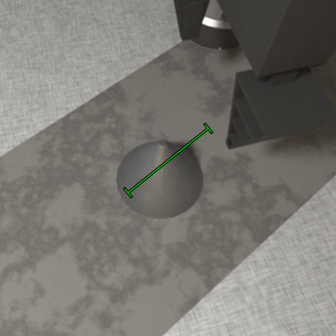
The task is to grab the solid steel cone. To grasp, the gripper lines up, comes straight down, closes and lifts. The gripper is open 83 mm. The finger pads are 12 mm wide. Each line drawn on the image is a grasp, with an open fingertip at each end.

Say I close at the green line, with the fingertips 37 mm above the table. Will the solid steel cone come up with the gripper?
No
